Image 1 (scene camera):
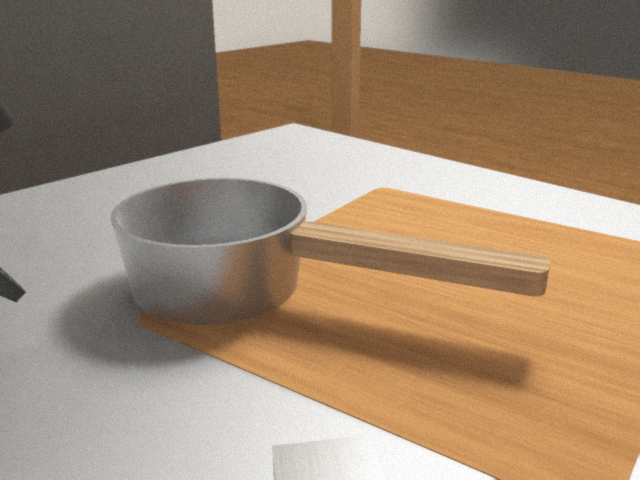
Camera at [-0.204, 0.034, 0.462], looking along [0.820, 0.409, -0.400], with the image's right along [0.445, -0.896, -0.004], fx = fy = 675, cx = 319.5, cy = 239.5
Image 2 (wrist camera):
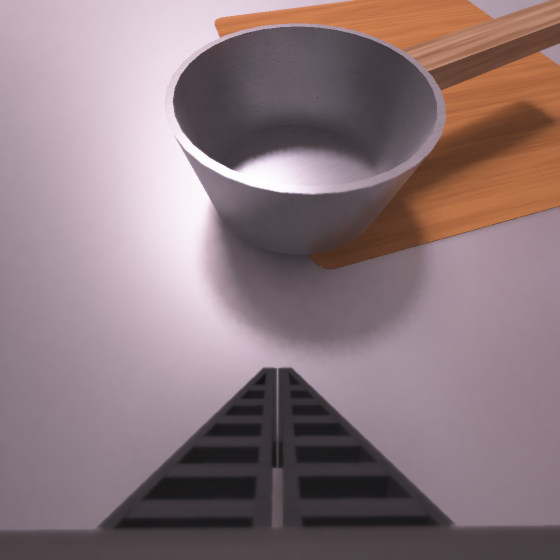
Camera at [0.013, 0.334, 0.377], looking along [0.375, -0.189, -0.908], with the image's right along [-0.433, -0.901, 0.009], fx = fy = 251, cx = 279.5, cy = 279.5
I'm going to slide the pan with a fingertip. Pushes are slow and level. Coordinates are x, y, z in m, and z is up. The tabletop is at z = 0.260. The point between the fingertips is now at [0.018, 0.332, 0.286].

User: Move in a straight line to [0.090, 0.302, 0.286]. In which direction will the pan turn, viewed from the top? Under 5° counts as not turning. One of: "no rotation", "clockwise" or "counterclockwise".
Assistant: clockwise
